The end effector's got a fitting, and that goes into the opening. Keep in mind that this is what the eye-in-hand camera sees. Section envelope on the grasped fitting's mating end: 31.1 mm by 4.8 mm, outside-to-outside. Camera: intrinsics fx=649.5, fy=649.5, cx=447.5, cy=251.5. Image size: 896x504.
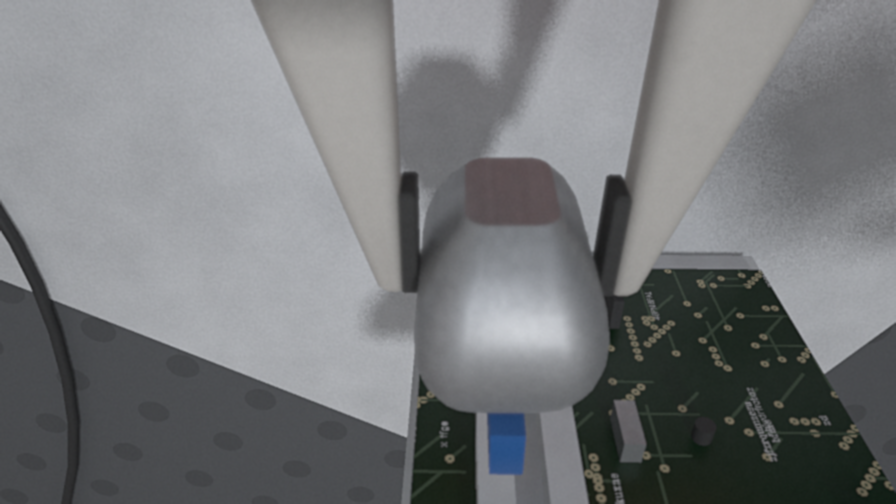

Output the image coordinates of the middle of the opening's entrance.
[529, 465]
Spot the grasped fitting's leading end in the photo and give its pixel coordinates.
[500, 394]
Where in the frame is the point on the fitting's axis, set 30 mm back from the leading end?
[507, 244]
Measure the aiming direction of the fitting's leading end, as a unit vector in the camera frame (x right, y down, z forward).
[0.02, 0.80, 0.60]
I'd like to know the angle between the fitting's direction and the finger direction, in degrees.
1°
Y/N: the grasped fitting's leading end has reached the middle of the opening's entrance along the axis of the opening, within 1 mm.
No
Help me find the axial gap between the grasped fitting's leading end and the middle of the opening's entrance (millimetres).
17.3 mm
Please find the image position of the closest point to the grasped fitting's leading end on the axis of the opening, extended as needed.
[537, 399]
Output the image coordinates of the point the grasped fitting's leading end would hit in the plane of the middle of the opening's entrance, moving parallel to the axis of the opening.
[496, 460]
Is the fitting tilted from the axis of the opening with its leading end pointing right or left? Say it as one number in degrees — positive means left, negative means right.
-1
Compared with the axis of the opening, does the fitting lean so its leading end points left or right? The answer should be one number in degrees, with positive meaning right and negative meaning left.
1
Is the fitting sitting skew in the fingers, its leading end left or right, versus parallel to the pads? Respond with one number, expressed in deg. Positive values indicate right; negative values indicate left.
1
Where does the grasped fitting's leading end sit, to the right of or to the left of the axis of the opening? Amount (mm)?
Left, 6.0 mm
